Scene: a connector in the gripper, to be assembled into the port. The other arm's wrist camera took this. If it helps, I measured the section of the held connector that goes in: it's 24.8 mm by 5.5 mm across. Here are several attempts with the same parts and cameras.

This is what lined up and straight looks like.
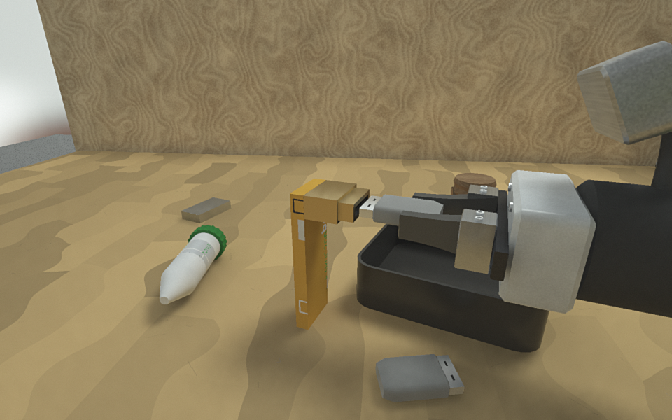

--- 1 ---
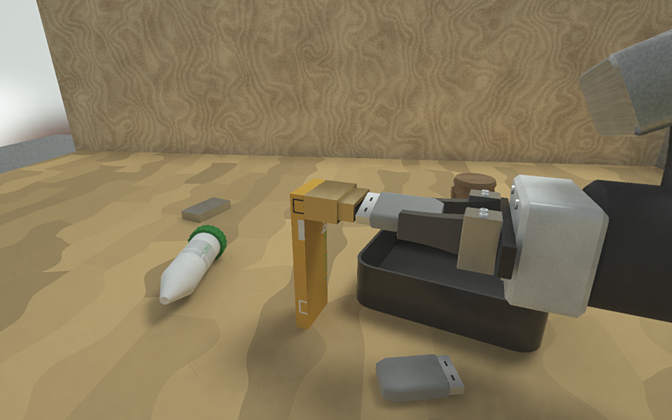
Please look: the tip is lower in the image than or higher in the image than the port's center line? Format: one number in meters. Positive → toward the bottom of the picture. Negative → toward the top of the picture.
0.0012

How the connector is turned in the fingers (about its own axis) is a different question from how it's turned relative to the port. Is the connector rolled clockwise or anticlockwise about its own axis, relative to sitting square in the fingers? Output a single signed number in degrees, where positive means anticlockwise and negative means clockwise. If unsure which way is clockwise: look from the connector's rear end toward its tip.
21.1

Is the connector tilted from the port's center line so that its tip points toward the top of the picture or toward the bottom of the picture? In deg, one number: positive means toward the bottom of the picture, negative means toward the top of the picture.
0.1

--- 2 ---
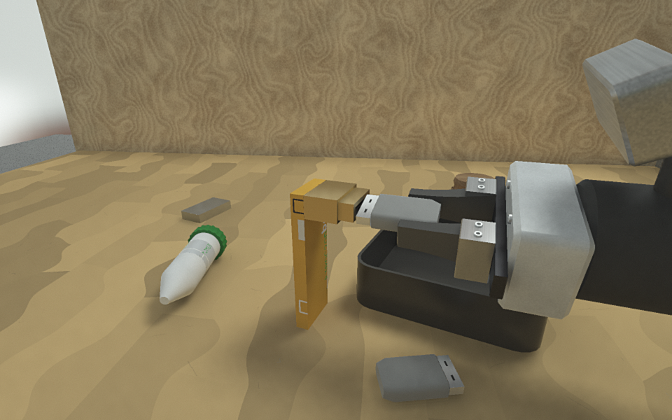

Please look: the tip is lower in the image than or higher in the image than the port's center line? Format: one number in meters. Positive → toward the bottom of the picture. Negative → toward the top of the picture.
0.0022

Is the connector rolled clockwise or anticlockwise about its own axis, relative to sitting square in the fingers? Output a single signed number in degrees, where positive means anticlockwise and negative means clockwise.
0.0

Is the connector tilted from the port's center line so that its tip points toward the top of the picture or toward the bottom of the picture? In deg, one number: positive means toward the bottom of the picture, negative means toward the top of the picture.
1.0

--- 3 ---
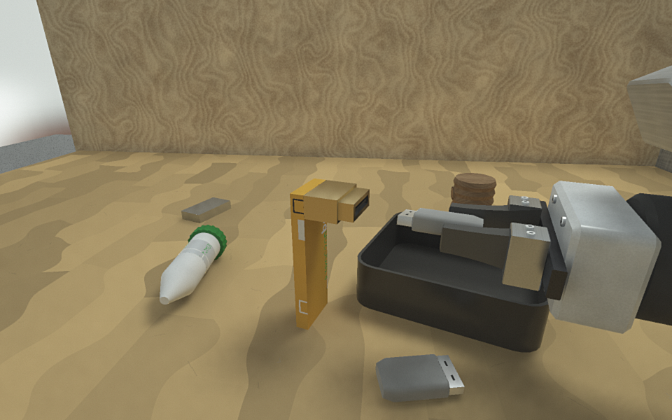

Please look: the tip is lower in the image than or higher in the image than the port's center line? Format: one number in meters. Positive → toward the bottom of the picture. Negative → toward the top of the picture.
0.0034

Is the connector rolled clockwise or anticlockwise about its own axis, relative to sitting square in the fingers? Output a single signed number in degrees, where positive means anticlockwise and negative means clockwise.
-12.4

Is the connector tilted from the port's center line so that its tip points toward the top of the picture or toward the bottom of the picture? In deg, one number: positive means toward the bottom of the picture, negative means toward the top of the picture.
-0.2

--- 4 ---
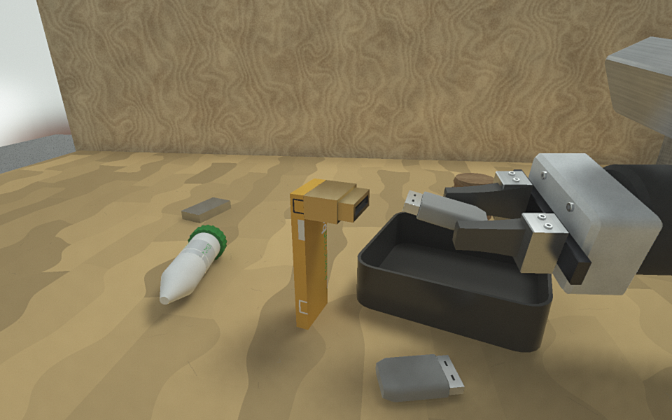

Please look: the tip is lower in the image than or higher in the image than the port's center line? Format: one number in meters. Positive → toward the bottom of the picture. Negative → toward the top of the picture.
-0.0068

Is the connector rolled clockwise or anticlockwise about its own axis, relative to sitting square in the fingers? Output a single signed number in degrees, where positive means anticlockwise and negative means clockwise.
-11.0

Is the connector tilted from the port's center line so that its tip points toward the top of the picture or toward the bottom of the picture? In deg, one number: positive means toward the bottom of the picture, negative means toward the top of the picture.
-9.2

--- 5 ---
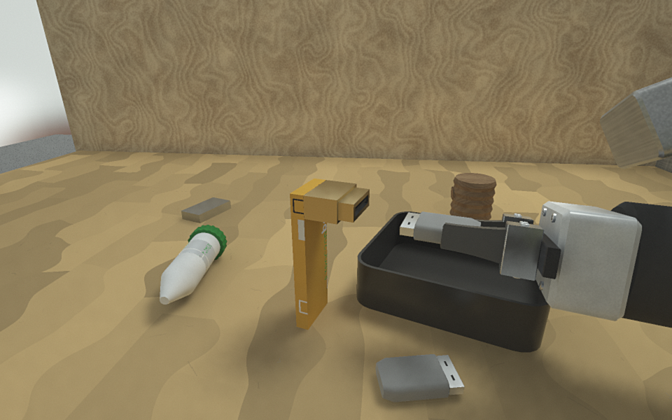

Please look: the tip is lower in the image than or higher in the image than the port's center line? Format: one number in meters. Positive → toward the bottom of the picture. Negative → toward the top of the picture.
0.0074

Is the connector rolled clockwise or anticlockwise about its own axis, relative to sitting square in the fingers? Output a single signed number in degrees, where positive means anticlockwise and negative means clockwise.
16.1

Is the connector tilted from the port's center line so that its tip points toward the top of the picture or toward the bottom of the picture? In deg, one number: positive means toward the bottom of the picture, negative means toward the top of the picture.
0.4
